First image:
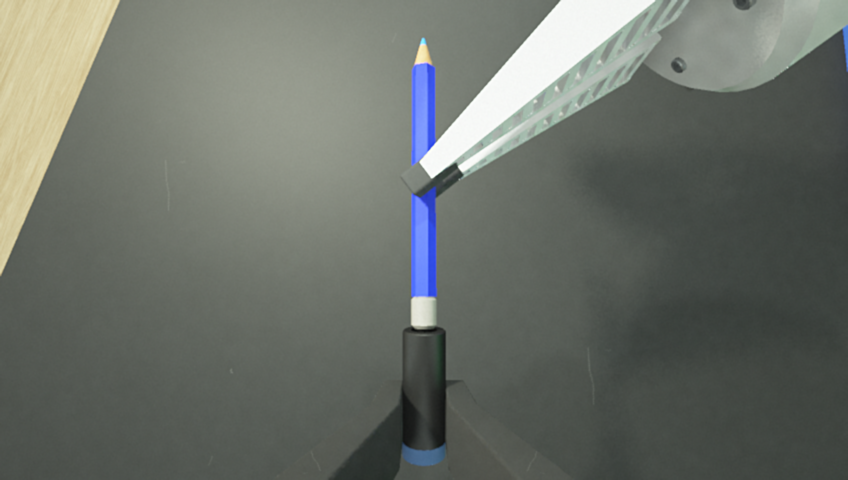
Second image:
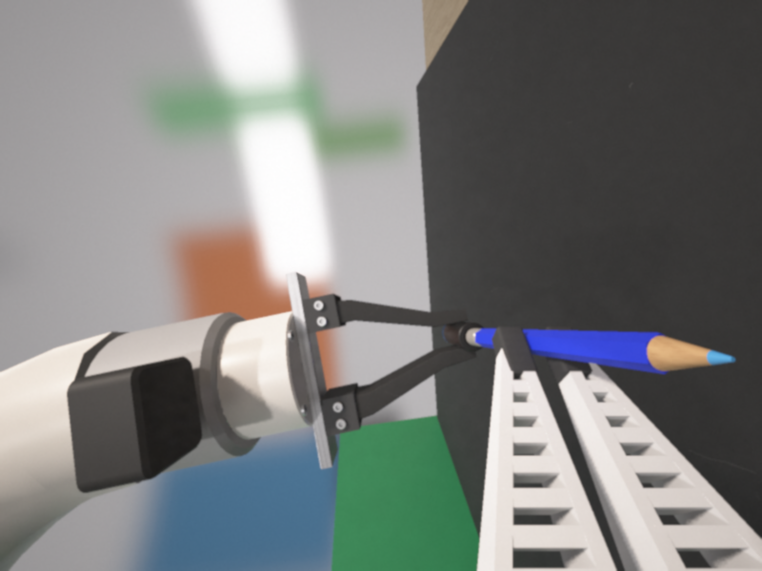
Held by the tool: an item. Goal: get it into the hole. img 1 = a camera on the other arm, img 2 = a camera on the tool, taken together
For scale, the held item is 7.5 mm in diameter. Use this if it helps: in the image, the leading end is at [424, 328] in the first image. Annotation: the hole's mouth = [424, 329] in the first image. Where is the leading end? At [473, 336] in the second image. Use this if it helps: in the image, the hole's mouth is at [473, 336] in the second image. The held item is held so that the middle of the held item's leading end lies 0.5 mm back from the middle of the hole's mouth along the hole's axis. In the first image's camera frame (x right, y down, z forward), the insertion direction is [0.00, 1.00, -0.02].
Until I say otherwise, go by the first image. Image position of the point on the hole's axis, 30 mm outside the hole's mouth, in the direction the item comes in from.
[424, 229]
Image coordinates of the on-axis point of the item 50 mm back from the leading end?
[423, 166]
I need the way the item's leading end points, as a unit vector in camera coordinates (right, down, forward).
[0.00, 0.99, -0.14]
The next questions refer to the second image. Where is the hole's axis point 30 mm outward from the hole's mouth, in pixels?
[498, 342]
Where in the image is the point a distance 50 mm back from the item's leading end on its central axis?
[545, 343]
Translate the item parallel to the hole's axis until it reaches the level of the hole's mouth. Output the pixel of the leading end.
[472, 336]
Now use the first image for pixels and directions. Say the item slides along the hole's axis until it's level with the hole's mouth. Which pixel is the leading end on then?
[424, 329]
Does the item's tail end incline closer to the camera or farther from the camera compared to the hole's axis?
Farther
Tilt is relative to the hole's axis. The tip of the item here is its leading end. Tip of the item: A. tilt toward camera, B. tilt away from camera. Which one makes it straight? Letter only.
B
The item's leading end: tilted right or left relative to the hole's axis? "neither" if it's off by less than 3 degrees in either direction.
neither
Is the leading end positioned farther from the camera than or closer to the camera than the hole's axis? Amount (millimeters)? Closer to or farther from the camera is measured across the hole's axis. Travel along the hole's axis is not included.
Closer, 0.1 mm
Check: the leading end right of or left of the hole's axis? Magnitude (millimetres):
0.0 mm
